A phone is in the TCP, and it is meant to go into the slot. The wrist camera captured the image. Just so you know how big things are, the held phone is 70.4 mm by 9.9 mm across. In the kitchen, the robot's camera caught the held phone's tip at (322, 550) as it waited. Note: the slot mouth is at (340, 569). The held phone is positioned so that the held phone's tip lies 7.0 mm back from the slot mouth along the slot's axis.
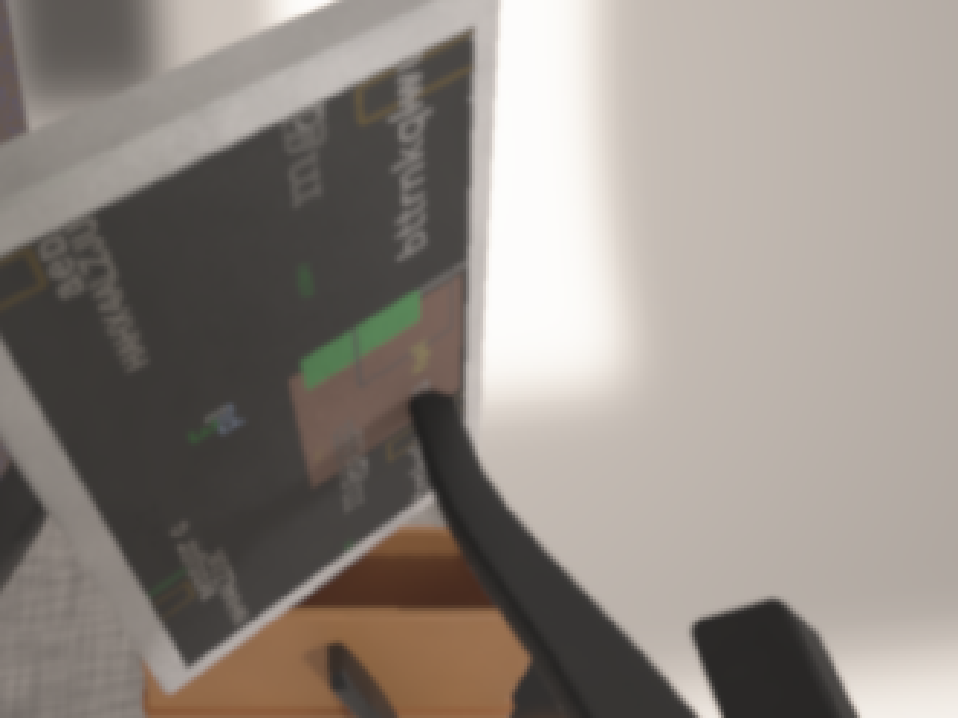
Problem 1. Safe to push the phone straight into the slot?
Not yet. Tilt the phone's rear end 9 degrees right and 4 degrees away from the camera, pivoting on its tip. Roll it 31 degrees clockwise, as seen from its rear end. Move the phone 3.8 mm right. Then guide it straight in.
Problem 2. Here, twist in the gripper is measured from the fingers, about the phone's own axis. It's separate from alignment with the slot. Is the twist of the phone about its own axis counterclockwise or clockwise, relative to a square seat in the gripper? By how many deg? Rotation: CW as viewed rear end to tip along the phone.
Counterclockwise, 31 degrees
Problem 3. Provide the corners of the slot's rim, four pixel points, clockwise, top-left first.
(150, 531), (522, 533), (543, 609), (142, 607)
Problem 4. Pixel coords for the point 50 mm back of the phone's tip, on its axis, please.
(289, 397)
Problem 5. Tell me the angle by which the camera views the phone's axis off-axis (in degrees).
24 degrees
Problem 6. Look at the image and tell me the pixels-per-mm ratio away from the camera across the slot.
5.2
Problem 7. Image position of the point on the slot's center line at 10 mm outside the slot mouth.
(344, 542)
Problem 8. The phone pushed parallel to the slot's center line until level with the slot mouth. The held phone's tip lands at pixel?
(320, 569)
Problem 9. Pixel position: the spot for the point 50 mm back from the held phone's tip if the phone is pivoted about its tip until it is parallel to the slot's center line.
(344, 382)
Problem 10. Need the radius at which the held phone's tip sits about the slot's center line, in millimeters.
3.9 mm
